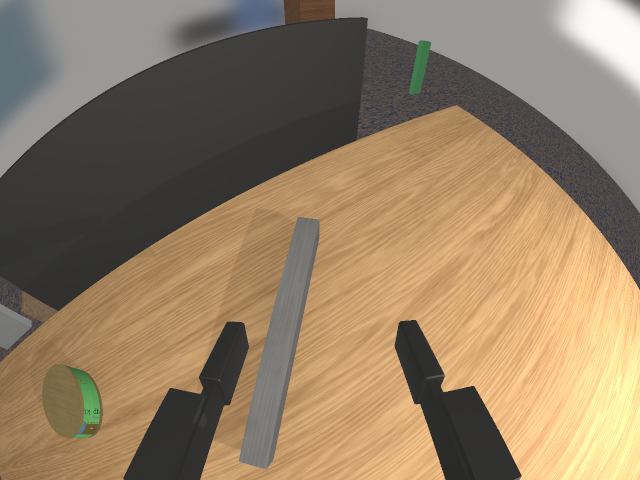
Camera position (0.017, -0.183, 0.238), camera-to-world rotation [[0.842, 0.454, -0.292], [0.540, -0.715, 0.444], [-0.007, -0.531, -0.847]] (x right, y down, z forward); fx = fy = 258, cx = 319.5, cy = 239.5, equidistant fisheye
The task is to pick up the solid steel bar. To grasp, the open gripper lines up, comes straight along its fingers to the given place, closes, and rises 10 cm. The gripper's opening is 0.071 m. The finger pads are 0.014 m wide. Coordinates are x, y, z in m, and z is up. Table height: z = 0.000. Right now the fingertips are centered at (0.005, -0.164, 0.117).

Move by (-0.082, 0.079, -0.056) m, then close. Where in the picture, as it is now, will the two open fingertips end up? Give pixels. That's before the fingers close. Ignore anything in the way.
(250, 218) and (331, 217)

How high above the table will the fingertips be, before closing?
0.062 m

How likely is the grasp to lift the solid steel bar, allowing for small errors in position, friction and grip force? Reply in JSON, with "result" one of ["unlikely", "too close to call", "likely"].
{"result": "unlikely"}
